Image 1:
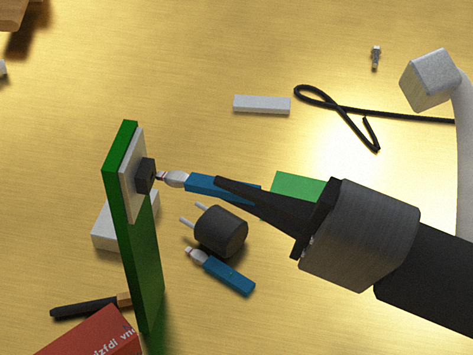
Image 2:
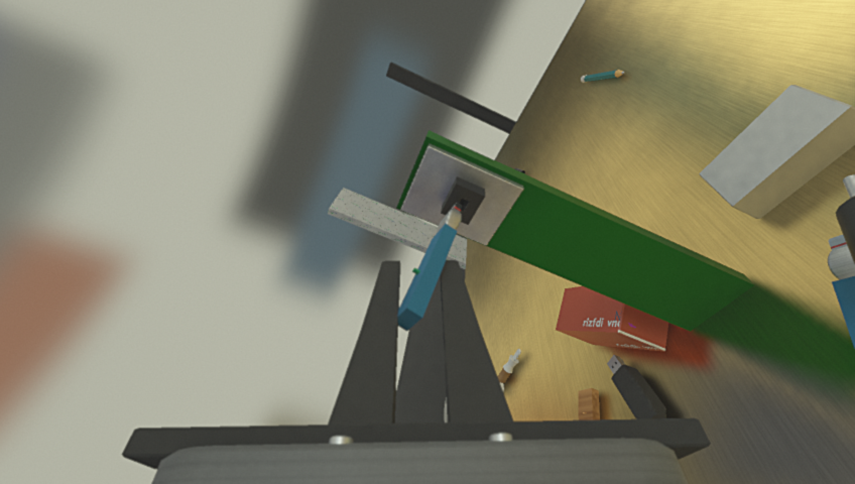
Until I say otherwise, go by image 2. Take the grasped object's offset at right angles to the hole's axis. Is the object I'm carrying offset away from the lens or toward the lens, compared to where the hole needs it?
It's offset toward the lens.

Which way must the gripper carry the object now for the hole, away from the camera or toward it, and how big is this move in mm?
Away from the camera, 1.0 mm.

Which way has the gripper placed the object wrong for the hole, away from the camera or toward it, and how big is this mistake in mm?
Toward the camera, 1.0 mm.

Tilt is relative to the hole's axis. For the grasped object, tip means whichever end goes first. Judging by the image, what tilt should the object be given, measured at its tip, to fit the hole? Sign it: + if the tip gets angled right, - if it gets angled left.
-11°

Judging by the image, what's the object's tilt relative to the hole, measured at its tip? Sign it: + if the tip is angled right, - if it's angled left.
11°

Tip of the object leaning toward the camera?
Yes

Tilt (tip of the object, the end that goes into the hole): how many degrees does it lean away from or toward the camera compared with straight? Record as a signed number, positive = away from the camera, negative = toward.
-6°

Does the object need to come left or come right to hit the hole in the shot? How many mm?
Right, 2.3 mm

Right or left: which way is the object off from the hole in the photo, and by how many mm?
Left, 2.3 mm

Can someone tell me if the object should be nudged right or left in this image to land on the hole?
It should be nudged right.

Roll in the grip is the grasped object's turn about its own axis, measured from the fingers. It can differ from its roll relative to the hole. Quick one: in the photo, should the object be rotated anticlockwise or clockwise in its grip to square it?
It should be rotated anticlockwise in its grip.

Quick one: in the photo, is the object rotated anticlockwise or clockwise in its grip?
It's rotated clockwise in its grip.

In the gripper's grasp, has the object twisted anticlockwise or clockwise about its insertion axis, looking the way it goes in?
Clockwise
